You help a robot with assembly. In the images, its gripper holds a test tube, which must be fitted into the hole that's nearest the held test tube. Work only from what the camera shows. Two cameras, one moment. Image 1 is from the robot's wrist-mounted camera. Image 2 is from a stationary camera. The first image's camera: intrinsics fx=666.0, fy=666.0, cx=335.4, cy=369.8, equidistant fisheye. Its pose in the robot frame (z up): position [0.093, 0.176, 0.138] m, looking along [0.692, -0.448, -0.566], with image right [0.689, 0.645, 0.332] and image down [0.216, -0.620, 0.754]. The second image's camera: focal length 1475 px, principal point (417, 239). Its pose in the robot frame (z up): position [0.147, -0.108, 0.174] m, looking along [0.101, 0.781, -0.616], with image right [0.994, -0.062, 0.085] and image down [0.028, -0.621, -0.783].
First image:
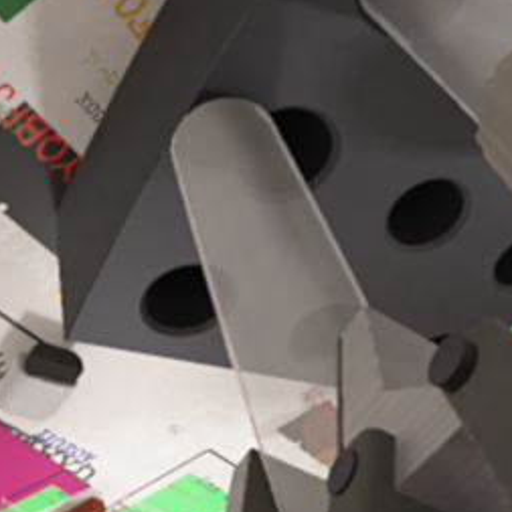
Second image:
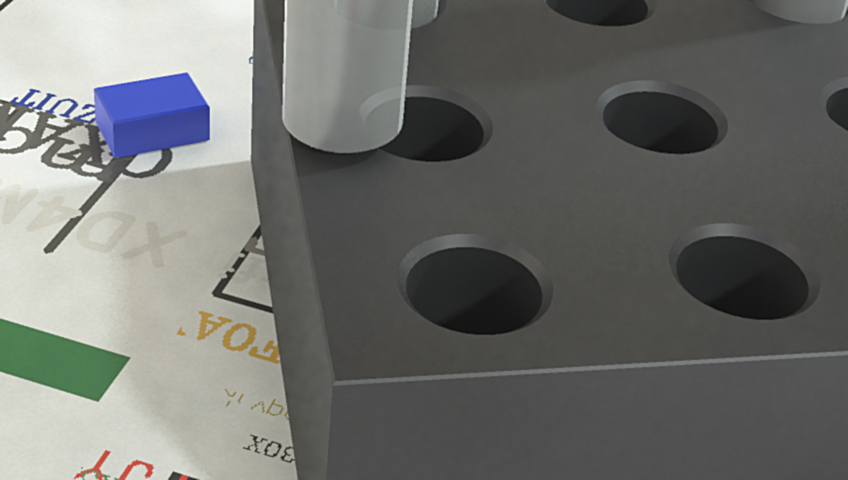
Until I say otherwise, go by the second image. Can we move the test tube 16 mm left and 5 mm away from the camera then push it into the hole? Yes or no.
No. That move goes the wrong way. Shift the test tube 16 mm right and 5 mm away from the camera. Then push it straight in.
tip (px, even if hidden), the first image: (223, 142)
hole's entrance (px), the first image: (286, 155)
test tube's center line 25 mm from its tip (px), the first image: (249, 208)
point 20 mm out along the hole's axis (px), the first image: (313, 206)
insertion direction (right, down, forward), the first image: [-0.33, -0.75, 0.57]
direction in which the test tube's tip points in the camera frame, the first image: [-0.33, -0.75, 0.57]
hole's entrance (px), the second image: (425, 122)
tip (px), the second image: (342, 121)
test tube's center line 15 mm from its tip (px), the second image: (345, 55)
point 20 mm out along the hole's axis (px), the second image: (434, 34)
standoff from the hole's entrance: 2 mm
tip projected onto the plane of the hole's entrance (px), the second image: (341, 129)
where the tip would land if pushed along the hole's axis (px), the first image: (221, 138)
